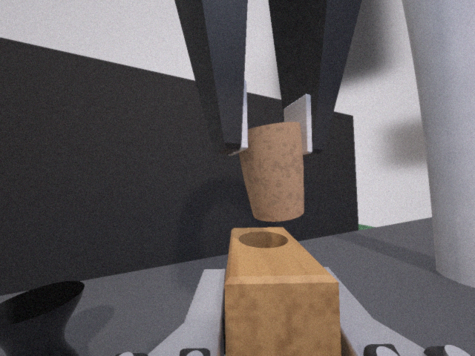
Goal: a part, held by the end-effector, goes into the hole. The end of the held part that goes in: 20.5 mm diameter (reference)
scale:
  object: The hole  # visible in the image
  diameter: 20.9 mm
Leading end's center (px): [277, 212]
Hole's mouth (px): [262, 238]
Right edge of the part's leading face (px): [303, 209]
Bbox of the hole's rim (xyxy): [238, 231, 288, 248]
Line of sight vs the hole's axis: 72°
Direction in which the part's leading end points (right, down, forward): [0.15, 0.98, 0.09]
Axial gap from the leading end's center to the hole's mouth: 13.4 mm
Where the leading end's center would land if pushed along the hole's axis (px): [278, 250]
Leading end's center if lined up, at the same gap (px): [262, 207]
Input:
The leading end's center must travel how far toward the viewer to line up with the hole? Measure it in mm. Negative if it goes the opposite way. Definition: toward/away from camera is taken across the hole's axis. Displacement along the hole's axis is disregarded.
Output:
-11.5
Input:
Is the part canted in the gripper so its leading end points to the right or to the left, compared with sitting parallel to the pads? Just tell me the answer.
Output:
Right
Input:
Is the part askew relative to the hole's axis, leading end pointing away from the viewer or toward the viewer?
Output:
Away
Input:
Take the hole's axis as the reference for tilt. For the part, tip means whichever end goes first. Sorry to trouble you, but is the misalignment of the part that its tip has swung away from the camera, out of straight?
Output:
Yes
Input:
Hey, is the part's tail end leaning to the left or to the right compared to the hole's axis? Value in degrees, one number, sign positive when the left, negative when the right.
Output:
6
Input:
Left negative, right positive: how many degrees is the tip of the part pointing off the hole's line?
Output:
6°
